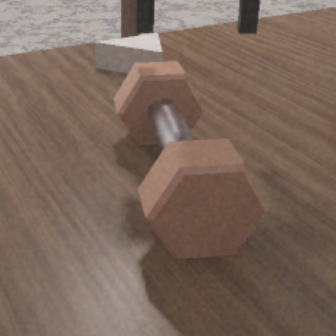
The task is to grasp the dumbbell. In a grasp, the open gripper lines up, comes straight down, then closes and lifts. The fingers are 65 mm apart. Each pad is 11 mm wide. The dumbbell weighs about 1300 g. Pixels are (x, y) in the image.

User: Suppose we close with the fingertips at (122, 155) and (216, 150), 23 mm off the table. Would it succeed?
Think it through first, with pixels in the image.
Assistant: Way in: clear.
The fingers overlap it by 19 mm from their tips.
Width at the pads: 23 mm
Once gripped, the pads press on it head-on.
Weight: about 1300 g
Center of mass: (176, 143), 0 mm horizontally from the middle of where it's gripped
The pads can hold that.
Answer: Yes.
